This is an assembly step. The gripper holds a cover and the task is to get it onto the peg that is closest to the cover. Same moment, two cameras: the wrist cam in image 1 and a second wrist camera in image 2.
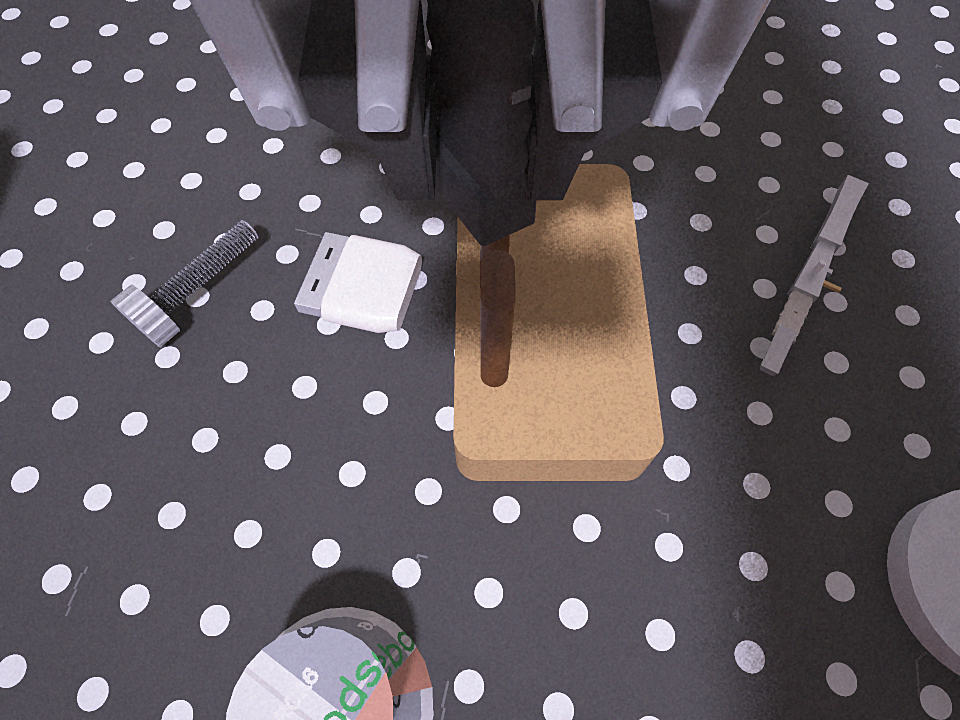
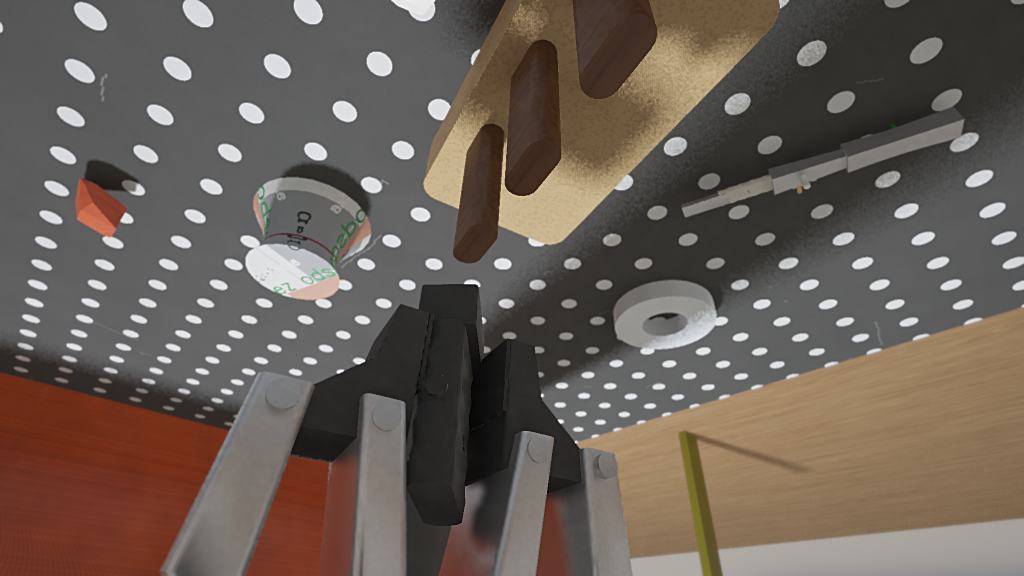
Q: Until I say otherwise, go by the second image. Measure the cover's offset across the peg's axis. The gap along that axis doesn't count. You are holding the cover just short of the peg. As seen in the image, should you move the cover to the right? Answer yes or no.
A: Yes

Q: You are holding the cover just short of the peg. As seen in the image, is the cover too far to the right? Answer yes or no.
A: No

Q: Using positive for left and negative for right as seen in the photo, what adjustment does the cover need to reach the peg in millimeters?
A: -3 mm

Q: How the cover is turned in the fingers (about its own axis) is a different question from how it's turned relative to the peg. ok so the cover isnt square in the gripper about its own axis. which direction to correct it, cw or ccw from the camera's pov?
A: cw

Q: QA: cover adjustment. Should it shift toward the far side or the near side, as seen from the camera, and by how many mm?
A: Far side, 3 mm

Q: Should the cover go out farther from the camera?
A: Yes

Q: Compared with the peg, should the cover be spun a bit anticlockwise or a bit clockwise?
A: clockwise

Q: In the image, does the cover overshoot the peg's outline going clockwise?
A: No.

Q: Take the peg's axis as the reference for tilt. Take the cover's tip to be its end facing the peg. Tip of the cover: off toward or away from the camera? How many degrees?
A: Away, 6°

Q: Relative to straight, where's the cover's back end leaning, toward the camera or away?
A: It's leaning toward the camera.

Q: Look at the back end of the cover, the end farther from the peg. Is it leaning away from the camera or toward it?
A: Toward it
